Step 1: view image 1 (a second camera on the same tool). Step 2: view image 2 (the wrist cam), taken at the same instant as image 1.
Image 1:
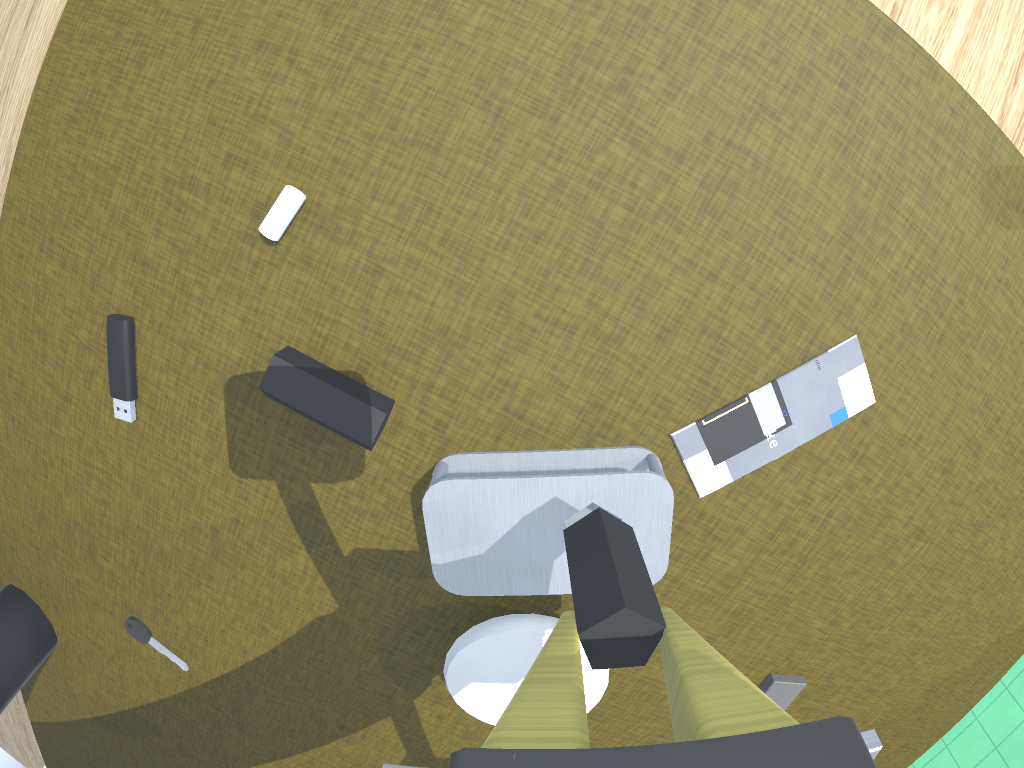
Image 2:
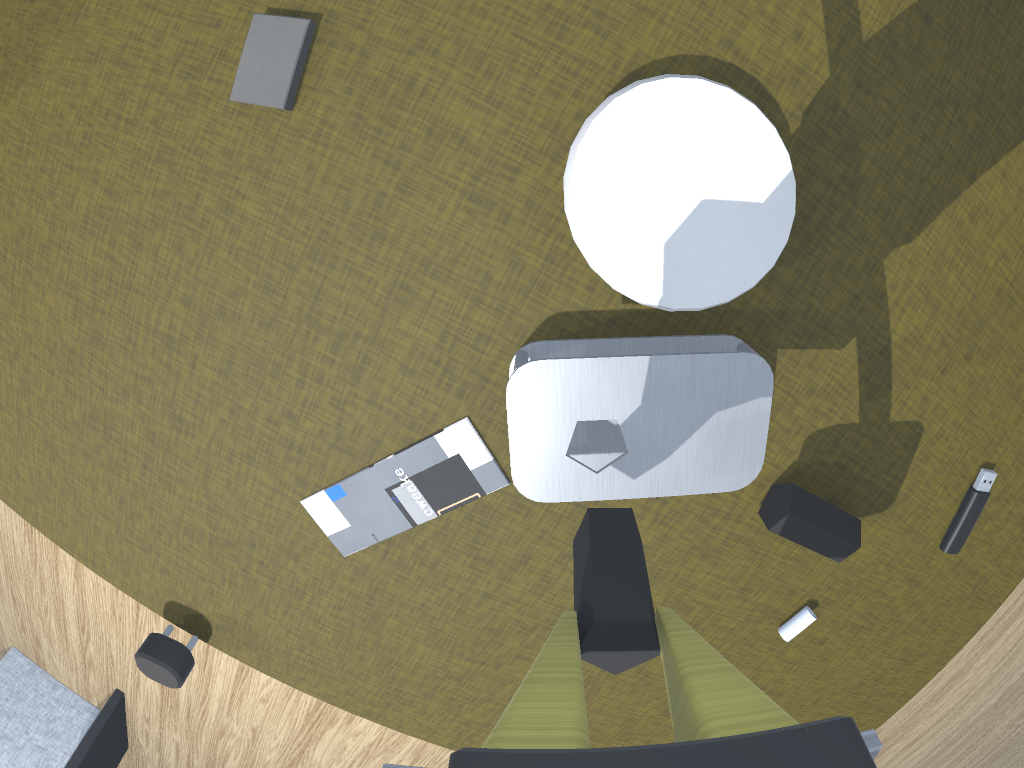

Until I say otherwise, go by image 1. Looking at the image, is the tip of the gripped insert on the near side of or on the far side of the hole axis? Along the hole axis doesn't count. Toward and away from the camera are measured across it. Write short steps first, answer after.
Image 1: tip at (597, 538), hole at (592, 528)
Image 2: tip at (608, 532), hole at (597, 444)
Let g be the gap along the axis, d the offset away from image 1's camera, and s the offset to the right in image 1
s ≈ 1.3 mm
In image 1 it looks 3.5 mm out along the axis: 0.56 g + 0.83 d = 3.5
In image 2 it looks 29.4 mm out along the axis: 0.46 g - 0.89 d - 0.05 s = 29.4
Solving: g = 31.3 mm, d = -16.9 mm
So: near side

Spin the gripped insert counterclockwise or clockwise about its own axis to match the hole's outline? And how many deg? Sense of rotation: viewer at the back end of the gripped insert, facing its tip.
counterclockwise, 2 deg

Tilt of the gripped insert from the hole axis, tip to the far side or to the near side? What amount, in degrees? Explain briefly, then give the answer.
Tip at (597, 538)
50 mm back along its center line: (621, 639)
If it were straight, that would be at (613, 643)
The difference has a component of 2.0 px to the near side
At about 2.58 px/mm, that's 2.0 / 2.58 = 0.8 mm
Its back end leans asin(0.8 / 50) = 1° that way, so its tip points to the far side
So: far side, 1 deg

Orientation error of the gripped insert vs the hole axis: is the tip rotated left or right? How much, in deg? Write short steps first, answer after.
Tip at (597, 538)
50 mm back along its center line: (621, 639)
If it were straight, that would be at (613, 643)
The difference has a component of 8.2 px right
At about 3.84 px/mm, that's 8.2 / 3.84 = 2.1 mm
Its back end leans asin(2.1 / 50) = 2° that way, so its tip points left
So: left, 2 deg
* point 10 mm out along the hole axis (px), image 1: (594, 542)
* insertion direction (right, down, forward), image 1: [0.02, -0.31, 0.95]
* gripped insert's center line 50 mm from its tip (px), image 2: (619, 644)
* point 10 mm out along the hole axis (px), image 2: (599, 457)
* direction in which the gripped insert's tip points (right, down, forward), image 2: [0.06, -0.37, 0.93]
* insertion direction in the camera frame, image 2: [0.02, -0.35, 0.94]
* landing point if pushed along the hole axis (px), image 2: (599, 484)
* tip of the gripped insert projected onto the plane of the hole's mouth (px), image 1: (590, 492)
